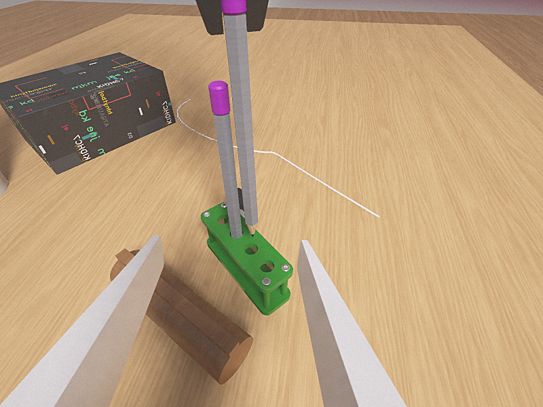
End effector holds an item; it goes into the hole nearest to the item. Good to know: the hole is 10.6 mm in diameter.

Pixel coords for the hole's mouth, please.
(251, 248)
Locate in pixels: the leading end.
(252, 236)
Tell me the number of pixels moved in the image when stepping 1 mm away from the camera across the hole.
1.1
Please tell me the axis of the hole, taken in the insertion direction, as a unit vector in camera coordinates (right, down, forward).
[0.01, 0.71, 0.70]
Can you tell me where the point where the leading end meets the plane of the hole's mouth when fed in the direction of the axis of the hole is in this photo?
(253, 246)
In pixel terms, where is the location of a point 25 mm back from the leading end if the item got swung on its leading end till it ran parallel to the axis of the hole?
(251, 212)
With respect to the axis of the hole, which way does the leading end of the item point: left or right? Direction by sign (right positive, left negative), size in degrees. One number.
1
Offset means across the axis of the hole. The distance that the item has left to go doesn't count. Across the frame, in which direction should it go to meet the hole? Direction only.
left
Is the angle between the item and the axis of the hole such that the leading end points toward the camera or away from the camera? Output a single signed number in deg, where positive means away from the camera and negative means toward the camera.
-1
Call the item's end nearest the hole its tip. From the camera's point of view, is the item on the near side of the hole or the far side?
The far side.
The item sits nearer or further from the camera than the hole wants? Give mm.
Further, 2 mm.
